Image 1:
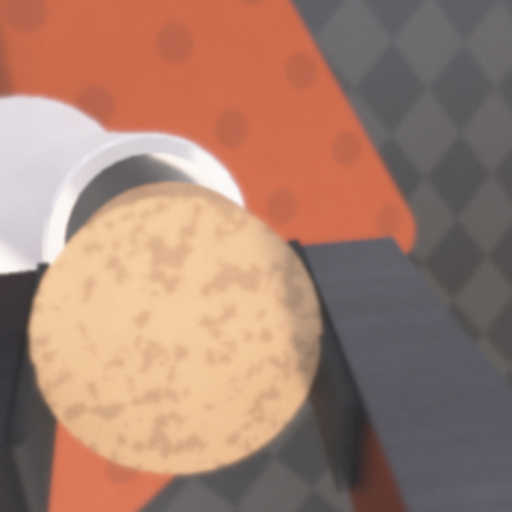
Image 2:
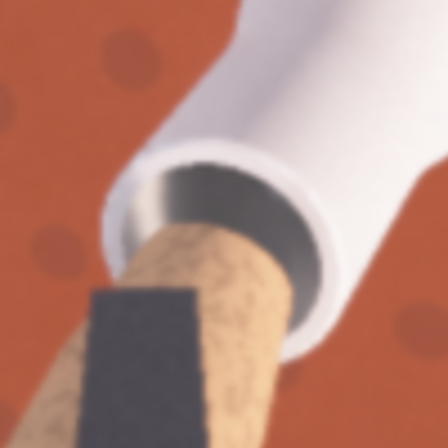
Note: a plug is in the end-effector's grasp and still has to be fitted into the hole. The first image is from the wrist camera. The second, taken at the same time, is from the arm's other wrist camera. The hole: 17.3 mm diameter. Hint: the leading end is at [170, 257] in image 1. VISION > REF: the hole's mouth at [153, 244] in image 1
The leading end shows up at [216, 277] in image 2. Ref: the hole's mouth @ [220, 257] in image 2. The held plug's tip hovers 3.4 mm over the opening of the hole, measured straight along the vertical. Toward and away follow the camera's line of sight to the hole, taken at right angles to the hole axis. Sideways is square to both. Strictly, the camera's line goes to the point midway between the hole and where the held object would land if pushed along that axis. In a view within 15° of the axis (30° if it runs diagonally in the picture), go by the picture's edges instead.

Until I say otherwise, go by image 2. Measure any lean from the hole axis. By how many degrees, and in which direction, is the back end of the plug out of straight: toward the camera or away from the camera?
19°, away from the camera
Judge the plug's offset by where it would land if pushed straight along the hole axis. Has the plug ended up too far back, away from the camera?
No
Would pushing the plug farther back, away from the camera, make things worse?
No
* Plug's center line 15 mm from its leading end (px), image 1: [174, 298]
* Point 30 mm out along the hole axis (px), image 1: [322, 309]
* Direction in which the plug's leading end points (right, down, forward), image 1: [-0.09, -0.23, 0.97]
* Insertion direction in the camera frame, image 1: [-0.43, -0.17, 0.89]
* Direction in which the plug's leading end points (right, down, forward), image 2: [0.35, -0.70, 0.62]
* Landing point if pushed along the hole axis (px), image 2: [230, 256]
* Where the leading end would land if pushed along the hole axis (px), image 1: [157, 252]
